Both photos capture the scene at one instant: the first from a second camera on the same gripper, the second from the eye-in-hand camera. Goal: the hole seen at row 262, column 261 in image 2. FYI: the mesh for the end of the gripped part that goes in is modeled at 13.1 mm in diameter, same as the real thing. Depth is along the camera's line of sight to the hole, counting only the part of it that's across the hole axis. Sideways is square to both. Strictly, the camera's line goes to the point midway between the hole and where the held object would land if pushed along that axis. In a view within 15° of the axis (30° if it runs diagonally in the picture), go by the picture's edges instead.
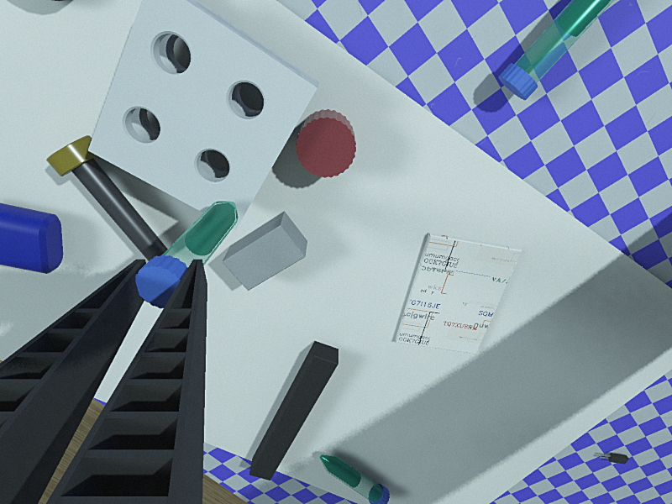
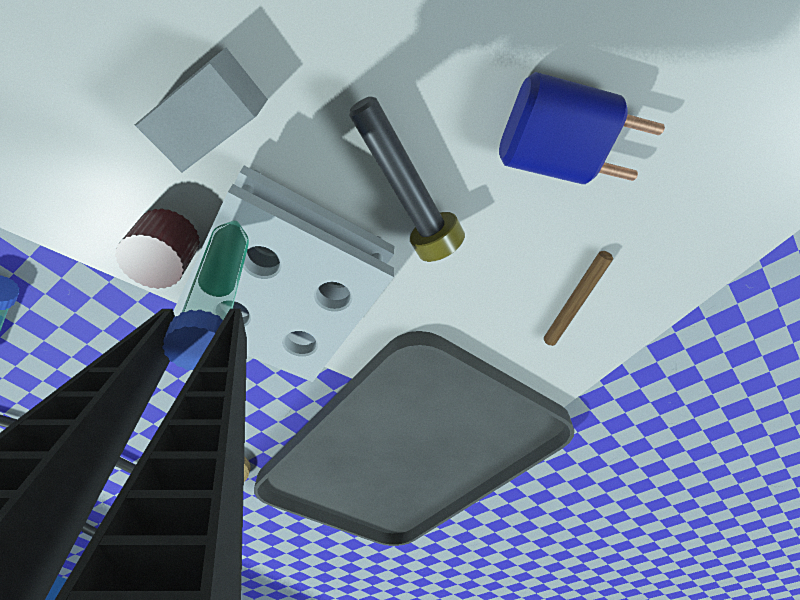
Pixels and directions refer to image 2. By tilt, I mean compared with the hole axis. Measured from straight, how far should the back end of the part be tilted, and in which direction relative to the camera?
4.2°, away from the camera

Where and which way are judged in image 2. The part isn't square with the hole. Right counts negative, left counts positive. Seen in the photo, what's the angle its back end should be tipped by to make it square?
4.9°

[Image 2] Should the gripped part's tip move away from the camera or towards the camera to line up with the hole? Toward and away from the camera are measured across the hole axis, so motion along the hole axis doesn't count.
away

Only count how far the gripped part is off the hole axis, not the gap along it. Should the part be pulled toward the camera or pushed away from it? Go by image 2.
pushed
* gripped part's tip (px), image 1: (232, 204)
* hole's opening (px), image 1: (212, 166)
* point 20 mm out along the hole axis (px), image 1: (199, 180)
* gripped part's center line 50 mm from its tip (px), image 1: (186, 258)
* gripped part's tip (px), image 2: (235, 224)
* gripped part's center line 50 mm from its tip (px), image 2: (209, 305)
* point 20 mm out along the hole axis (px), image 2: (249, 293)
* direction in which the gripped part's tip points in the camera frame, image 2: [-0.11, -0.60, 0.79]
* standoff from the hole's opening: 0.3 mm
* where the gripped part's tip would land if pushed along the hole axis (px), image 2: (235, 223)
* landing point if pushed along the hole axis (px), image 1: (232, 204)

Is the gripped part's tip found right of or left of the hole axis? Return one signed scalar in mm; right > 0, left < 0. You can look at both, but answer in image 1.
+6.7

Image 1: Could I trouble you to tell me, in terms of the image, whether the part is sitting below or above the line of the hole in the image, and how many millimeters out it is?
Below, 17.7 mm
